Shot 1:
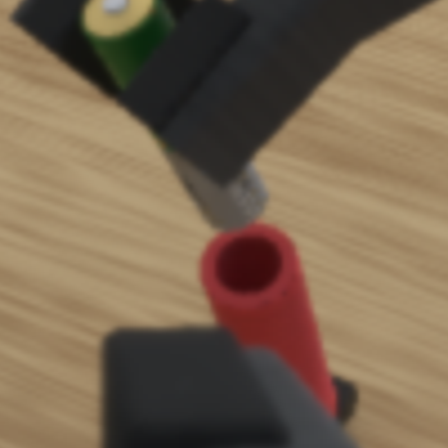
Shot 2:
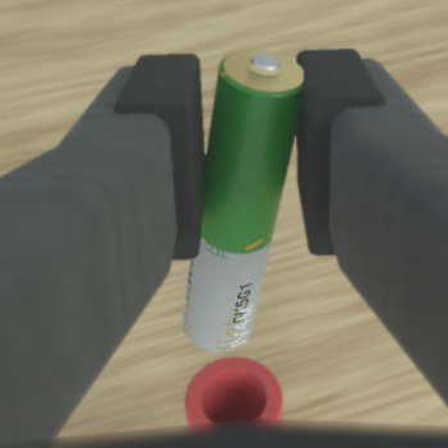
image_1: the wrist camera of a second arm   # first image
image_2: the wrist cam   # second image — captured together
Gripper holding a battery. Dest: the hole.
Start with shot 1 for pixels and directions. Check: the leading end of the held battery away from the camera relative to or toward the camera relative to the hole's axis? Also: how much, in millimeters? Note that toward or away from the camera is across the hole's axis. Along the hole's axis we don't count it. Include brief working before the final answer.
Shot 1: tip at [235, 204], hole at [248, 264]
Shot 2: tip at [216, 325], hole at [233, 397]
Let g be the gap along the axis, d the offset away from shot 1's camera, and s the offset to the right in shot 1
s ≈ 0.9 mm
In shot 1 it looks 9.0 mm out along the axis: 0.53 g + 0.85 d = 9.0
In shot 2 it looks 10.3 mm out along the axis: 0.53 g - 0.44 d - 0.72 s = 10.3
Solving: g = 19.4 mm, d = -1.5 mm
=> 1.5 mm toward

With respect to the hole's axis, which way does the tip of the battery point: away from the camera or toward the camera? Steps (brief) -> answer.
If it were straight, the battery would be seen about 34° from end-on
It's seen about 42° from end-on
Its tail end leans 42 - 34 = 8° away from the camera, so its tip points toward the camera
=> toward

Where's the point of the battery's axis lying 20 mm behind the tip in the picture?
[186, 121]

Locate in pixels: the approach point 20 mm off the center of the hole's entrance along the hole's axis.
[226, 196]

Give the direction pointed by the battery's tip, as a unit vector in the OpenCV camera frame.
[0.45, 0.44, 0.78]

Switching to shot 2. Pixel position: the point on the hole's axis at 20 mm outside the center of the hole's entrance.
[228, 322]

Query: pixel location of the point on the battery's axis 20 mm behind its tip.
[235, 224]

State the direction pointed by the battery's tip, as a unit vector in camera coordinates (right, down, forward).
[-0.15, 0.82, 0.55]

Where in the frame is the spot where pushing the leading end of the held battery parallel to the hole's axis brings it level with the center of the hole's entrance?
[222, 398]

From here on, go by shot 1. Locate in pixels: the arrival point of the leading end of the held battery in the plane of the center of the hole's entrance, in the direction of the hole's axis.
[256, 270]
